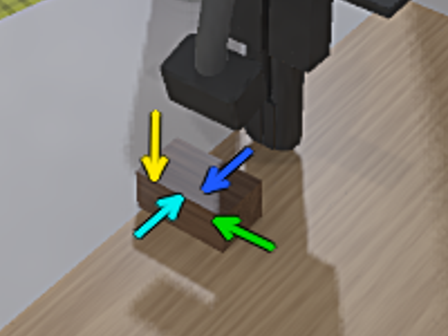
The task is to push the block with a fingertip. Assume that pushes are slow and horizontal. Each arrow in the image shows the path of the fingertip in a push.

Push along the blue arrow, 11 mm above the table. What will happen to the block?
It slides along with almost no turn.
